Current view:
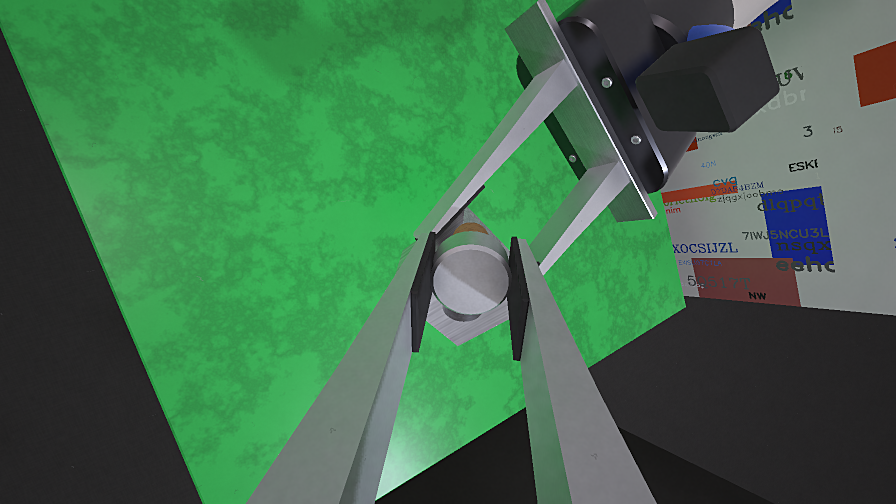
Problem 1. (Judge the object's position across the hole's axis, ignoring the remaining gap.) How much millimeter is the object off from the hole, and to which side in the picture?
1.1 mm to the right

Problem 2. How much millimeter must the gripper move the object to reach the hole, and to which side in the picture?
1.1 mm to the left

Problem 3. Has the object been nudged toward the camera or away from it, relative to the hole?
Toward it

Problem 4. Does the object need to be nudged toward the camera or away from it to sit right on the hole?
Away from it

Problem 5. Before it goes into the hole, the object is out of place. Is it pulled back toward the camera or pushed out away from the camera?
Pulled back

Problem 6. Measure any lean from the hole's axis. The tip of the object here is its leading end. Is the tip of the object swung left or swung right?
It's swung left.

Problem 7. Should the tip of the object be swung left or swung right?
It should be swung right.

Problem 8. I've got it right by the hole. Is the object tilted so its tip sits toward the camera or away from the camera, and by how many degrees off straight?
Tip away from the camera, 9°

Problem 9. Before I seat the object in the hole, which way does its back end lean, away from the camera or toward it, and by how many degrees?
Toward the camera, by 9 degrees.
